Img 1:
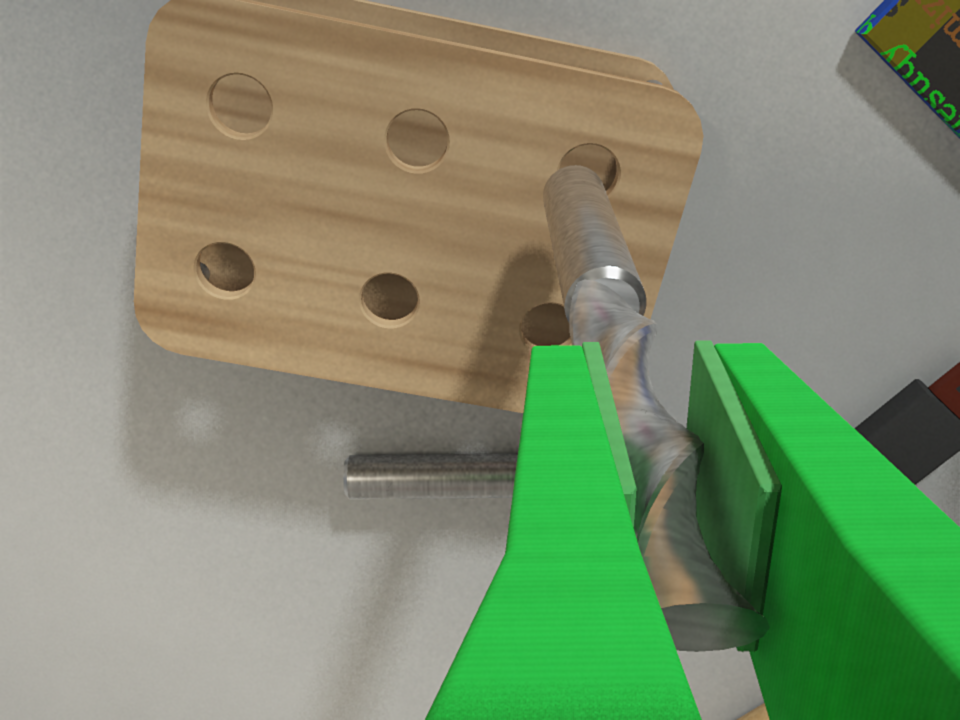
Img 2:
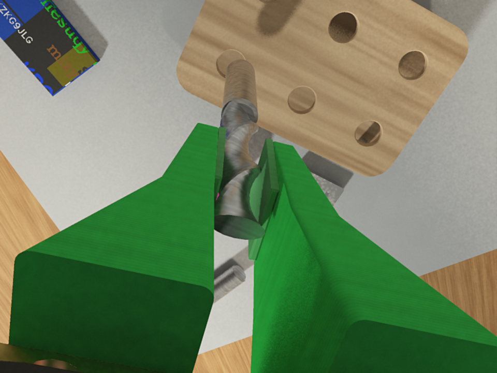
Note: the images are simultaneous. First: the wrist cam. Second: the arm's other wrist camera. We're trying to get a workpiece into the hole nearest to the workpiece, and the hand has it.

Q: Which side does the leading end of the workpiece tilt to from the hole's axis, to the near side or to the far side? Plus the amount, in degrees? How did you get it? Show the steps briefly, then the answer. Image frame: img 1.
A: If it were straight, the workpiece would be seen about 18° from end-on
It's seen about 18° from end-on
Its back end leans 18 - 18 = 0°
=> 0°
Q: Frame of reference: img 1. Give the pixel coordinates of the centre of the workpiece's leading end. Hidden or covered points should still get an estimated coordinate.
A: (573, 193)
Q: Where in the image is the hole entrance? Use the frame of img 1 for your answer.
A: (588, 175)
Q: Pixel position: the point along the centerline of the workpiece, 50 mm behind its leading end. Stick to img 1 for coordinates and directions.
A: (610, 322)
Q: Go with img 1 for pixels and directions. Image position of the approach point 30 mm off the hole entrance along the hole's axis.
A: (609, 234)
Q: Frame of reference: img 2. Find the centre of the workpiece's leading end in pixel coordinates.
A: (240, 73)
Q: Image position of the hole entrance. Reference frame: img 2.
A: (231, 64)
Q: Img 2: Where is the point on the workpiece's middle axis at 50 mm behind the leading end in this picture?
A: (239, 122)
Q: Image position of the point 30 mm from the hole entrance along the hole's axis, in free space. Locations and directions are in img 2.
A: (229, 88)
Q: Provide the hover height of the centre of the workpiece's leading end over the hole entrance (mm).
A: 9.4 mm
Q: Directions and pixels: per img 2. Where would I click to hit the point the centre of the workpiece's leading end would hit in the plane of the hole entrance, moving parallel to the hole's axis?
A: (240, 66)
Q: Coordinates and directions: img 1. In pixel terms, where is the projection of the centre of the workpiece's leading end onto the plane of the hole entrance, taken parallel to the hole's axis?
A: (568, 177)
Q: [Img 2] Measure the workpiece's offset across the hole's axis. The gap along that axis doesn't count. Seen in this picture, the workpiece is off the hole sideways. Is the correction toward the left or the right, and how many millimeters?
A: Toward the left, 3.4 mm
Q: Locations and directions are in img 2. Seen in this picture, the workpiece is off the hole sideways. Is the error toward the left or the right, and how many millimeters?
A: Toward the right, 3.4 mm
